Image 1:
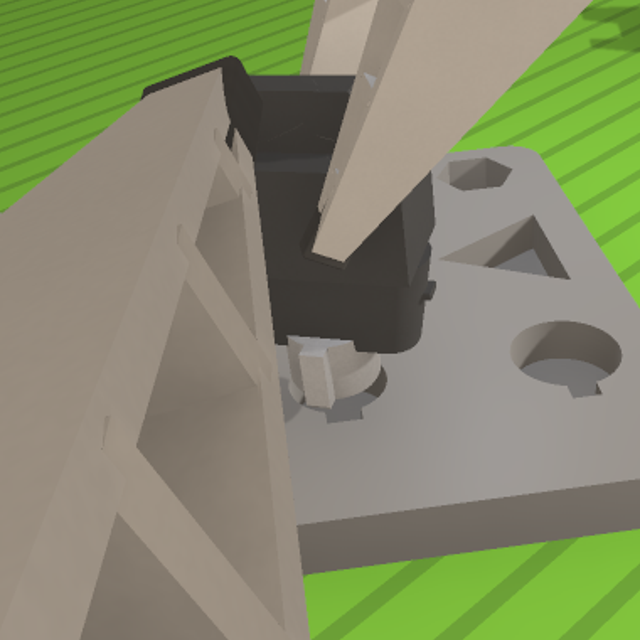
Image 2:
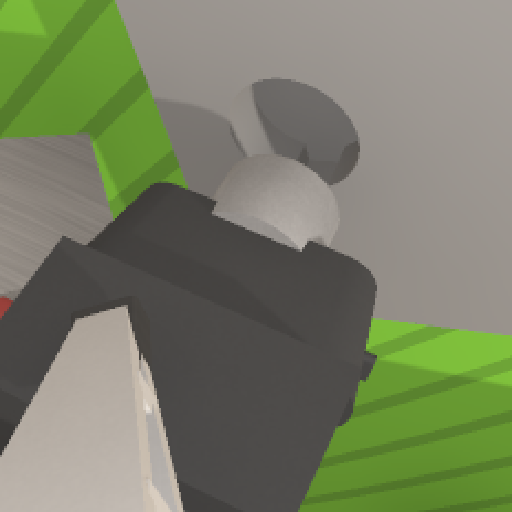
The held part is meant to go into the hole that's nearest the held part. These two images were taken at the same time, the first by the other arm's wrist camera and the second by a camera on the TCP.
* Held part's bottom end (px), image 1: [336, 372]
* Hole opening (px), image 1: [337, 381]
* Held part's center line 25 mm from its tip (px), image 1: [324, 282]
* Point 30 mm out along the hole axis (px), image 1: [327, 277]
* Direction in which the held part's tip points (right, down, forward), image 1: [0.11, 0.87, 0.48]
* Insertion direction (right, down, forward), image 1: [0.08, 0.87, 0.48]
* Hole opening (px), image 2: [292, 135]
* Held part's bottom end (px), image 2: [283, 199]
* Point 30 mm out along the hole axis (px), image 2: [228, 257]
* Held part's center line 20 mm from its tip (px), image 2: [237, 282]
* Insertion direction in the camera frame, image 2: [0.47, -0.68, 0.56]
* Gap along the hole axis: 8 mm
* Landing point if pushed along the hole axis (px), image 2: [298, 168]
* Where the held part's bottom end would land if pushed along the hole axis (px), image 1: [339, 400]
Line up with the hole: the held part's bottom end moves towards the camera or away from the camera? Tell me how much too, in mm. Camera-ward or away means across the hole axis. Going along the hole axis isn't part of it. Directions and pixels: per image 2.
7 mm towards
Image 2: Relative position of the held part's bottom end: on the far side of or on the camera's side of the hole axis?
Far side
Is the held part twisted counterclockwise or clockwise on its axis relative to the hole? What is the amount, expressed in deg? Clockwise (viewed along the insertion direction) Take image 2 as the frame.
23° clockwise
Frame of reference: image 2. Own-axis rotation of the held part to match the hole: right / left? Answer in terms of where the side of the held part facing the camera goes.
Left
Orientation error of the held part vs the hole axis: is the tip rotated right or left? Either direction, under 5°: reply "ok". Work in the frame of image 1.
ok
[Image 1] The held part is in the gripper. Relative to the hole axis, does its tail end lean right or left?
Left
